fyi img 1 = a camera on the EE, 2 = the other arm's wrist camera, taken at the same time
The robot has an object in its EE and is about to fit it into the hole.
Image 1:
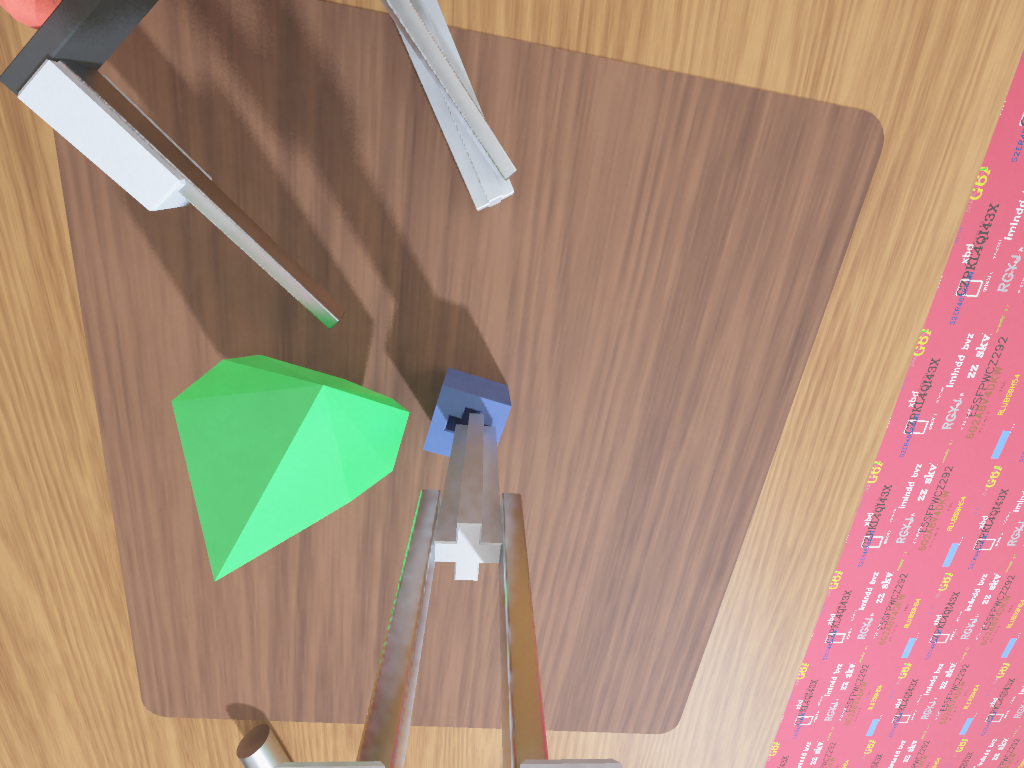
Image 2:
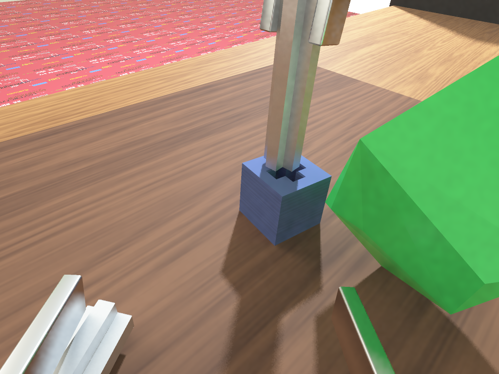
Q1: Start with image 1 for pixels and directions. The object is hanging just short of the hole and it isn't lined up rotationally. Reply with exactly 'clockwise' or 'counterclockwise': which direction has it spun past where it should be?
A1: counterclockwise
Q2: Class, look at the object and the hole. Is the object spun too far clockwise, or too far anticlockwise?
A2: anticlockwise
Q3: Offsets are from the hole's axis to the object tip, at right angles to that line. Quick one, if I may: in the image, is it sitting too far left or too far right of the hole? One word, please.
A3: right
